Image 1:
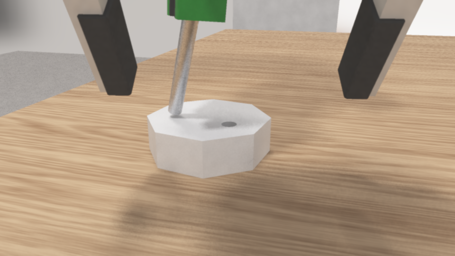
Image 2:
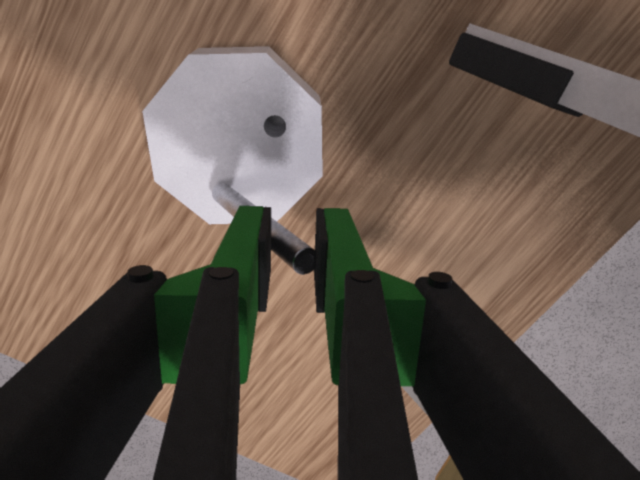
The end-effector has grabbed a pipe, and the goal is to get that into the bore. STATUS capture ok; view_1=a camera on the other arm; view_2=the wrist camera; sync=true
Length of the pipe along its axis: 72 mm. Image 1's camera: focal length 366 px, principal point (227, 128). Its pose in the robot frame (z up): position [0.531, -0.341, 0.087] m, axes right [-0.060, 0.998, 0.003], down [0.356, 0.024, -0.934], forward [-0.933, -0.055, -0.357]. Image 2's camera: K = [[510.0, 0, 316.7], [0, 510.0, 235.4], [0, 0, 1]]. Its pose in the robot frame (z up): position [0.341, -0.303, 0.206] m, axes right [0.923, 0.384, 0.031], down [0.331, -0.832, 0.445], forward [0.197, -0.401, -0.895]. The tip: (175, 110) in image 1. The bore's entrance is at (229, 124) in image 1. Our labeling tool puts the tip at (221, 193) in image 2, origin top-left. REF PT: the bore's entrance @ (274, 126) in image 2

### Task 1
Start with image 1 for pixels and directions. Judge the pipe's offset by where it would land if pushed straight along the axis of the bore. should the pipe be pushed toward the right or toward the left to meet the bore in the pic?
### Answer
toward the right
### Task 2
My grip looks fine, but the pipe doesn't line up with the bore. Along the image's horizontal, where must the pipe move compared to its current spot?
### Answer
To the right of it.
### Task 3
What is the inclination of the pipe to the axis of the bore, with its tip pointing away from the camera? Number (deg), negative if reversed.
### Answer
24.1
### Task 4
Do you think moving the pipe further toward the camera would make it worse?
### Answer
No
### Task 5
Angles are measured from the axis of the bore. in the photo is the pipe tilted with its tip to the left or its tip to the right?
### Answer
left
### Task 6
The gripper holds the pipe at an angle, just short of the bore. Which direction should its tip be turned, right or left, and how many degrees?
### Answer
Right, 11.0 degrees
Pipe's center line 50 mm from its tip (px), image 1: (188, 31)
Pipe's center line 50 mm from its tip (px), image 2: (273, 235)
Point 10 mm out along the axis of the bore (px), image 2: (273, 133)
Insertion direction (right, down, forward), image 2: [-0.03, -0.45, 0.89]
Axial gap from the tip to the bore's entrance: 3.8 mm
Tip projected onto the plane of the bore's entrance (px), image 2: (223, 189)
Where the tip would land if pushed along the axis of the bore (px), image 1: (175, 116)
